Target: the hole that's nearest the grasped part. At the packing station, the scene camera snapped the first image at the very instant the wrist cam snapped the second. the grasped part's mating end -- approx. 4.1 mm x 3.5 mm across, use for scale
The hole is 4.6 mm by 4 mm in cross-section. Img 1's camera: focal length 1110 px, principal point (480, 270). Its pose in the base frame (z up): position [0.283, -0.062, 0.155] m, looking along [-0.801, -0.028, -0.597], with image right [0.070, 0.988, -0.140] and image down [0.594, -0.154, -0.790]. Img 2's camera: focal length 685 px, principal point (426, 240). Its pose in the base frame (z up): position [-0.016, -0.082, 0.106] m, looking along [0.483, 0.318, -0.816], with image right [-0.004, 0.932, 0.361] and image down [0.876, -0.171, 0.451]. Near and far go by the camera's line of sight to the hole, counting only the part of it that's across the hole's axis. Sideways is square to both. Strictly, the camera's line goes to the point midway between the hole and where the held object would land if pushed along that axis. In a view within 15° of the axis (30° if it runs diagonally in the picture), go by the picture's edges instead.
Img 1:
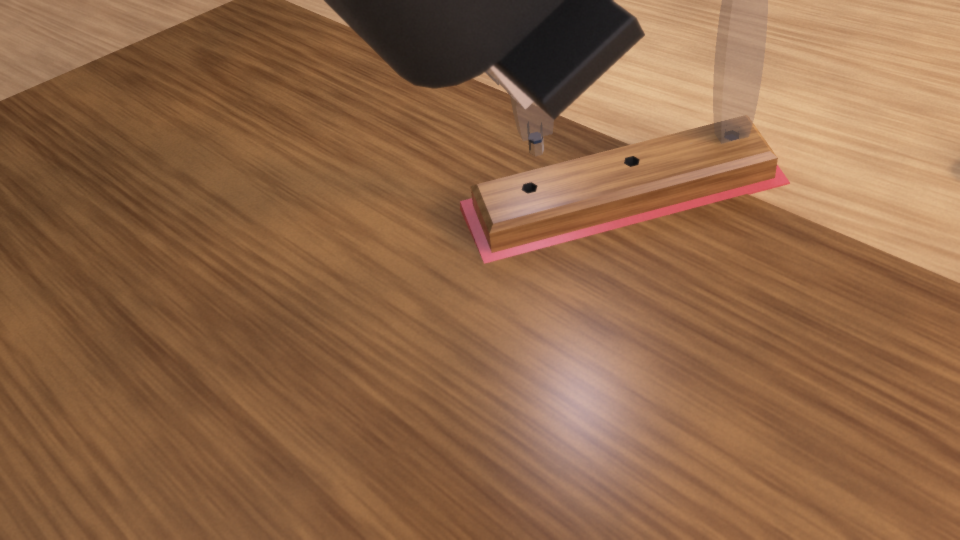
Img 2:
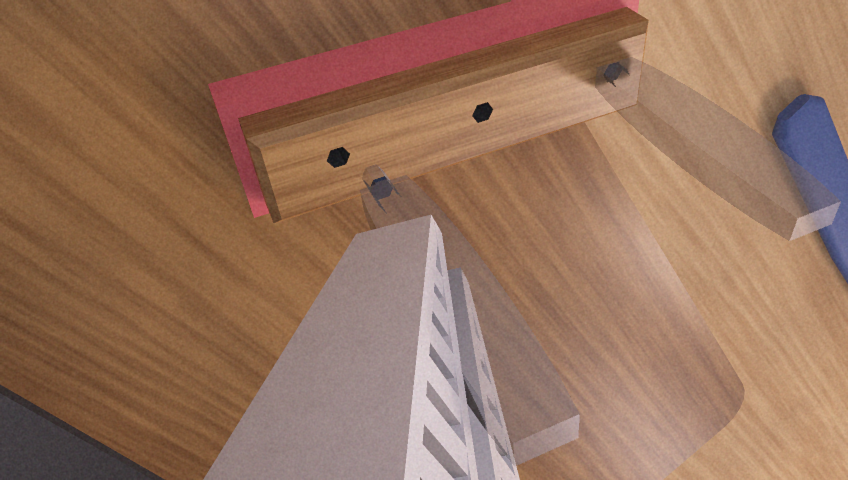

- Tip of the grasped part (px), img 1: (536, 151)
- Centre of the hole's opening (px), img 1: (529, 187)
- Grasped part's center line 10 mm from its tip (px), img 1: (534, 121)
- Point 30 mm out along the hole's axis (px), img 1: (522, 100)
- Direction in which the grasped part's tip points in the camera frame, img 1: [0.10, 0.70, 0.71]
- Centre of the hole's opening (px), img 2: (338, 157)
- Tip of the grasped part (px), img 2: (372, 174)
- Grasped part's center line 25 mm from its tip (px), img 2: (428, 259)
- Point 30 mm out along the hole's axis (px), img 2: (396, 259)
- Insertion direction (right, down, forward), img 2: [-0.38, -0.60, 0.70]
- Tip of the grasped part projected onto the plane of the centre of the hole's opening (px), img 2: (353, 143)
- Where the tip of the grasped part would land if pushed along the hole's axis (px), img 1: (538, 180)
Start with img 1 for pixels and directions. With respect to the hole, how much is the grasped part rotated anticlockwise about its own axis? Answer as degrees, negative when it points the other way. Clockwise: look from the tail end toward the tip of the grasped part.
0
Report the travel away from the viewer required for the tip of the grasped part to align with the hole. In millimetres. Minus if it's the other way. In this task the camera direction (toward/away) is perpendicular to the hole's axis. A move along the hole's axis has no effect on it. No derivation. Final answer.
-2.6
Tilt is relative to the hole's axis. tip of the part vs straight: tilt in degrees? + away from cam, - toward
-2°
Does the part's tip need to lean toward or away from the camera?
It needs to lean away from the camera.
